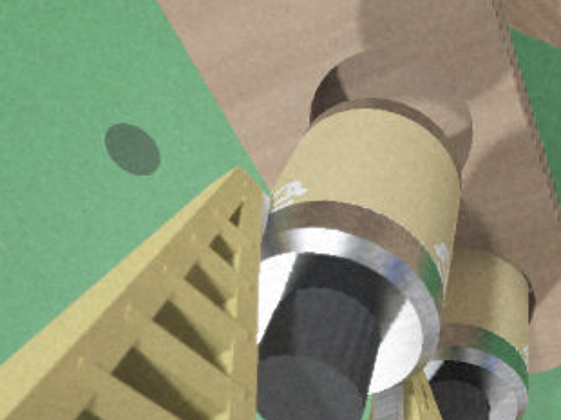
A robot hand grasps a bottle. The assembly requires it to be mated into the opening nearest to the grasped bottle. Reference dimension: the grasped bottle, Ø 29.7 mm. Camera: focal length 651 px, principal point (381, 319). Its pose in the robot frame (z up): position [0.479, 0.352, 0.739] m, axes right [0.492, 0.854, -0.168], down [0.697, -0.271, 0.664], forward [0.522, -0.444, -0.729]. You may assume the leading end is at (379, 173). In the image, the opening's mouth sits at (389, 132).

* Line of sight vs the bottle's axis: 31 deg
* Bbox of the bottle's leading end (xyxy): [310, 104, 451, 233]
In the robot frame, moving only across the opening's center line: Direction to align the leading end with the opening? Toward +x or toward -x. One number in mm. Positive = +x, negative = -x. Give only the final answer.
0.1
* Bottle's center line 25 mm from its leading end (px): (351, 256)
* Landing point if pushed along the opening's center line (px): (394, 130)
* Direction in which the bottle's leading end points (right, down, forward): [0.17, -0.66, 0.73]
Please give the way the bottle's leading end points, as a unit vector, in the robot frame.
[0.00, 0.00, -1.00]
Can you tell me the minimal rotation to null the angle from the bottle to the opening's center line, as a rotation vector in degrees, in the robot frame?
[0, 0, 0]
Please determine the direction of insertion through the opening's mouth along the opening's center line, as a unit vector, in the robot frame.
[0.00, 0.00, -1.00]
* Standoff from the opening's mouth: 17.1 mm
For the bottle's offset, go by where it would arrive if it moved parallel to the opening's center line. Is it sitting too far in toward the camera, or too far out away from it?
Too far in toward the camera
